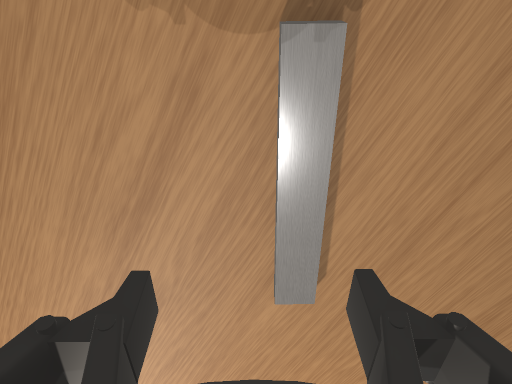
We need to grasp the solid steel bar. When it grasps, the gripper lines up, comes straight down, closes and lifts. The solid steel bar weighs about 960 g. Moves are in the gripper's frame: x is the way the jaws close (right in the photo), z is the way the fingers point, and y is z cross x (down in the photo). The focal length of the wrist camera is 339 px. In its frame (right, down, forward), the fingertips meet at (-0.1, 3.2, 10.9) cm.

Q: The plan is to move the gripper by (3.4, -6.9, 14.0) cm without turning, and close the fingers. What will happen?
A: It swings in the fingers, since they grip too far from its center of mass.
